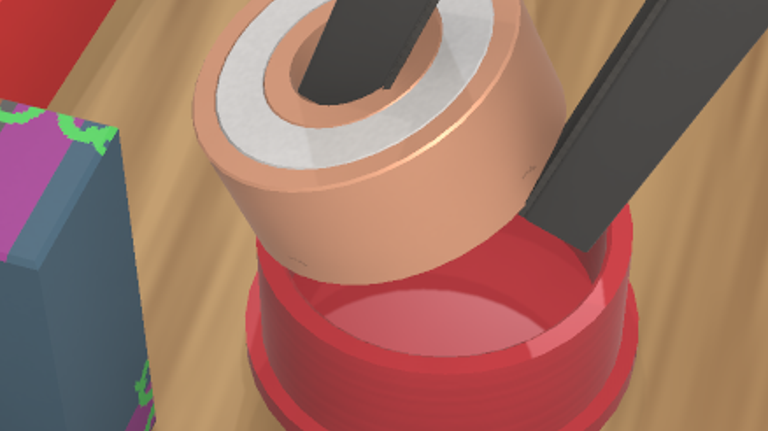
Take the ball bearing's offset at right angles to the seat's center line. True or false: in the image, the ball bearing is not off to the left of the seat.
False
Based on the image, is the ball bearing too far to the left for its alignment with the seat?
Yes
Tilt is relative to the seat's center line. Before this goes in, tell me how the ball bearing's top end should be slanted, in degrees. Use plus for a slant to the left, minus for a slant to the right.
-21°
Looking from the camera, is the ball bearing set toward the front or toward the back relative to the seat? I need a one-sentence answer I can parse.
It is set toward the front.
